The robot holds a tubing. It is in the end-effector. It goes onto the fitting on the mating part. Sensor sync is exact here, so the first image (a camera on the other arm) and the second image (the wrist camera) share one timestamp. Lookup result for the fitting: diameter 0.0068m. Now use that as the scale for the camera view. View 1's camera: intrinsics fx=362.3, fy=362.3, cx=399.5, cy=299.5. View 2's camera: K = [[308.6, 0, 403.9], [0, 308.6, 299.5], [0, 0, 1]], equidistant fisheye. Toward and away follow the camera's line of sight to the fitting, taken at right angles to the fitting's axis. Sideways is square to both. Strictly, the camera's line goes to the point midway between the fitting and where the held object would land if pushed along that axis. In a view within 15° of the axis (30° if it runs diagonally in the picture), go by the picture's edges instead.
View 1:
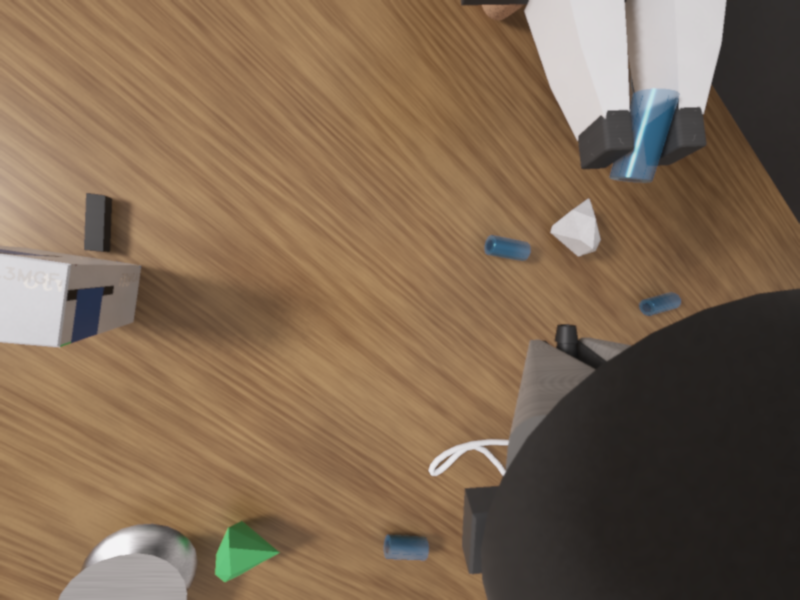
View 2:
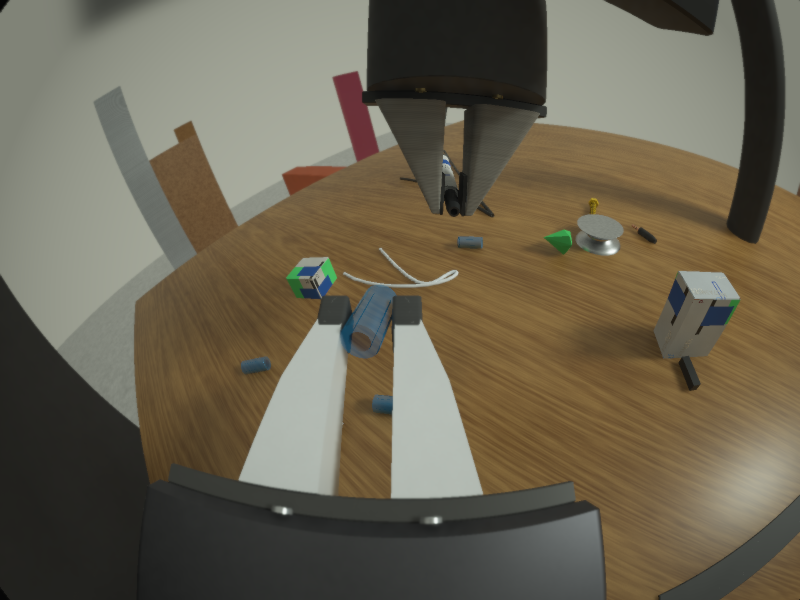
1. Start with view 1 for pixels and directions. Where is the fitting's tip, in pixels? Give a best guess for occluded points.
(566, 325)
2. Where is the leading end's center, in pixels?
(630, 180)
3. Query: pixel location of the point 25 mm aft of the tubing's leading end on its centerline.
(654, 98)
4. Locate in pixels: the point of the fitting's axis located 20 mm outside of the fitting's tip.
(567, 259)
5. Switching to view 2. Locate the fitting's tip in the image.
(454, 211)
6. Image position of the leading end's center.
(381, 299)
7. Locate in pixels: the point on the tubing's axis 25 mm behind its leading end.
(360, 339)
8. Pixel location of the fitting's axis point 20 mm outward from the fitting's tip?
(458, 232)
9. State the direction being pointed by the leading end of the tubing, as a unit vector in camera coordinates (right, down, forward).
[0.19, -0.49, 0.85]
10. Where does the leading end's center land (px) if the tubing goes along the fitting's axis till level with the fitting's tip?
(390, 236)
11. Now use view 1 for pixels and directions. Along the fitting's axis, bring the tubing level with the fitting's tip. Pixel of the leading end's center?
(626, 315)
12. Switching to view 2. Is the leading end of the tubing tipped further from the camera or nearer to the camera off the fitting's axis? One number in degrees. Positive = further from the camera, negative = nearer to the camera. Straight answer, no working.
12.7
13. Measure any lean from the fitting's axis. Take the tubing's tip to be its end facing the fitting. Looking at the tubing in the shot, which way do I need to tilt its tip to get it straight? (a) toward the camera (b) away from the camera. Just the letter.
a
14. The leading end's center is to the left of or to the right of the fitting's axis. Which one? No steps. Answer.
Left
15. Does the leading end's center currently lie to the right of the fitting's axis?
No
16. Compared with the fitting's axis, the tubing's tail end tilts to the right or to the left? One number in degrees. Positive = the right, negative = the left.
-8.1
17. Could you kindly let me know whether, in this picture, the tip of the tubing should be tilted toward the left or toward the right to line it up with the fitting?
The tip should be tilted toward the left.
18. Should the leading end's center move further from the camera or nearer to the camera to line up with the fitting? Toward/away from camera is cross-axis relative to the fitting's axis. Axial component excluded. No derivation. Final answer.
Nearer
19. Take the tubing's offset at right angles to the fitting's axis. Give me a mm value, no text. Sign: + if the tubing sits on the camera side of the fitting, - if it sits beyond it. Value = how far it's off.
-13
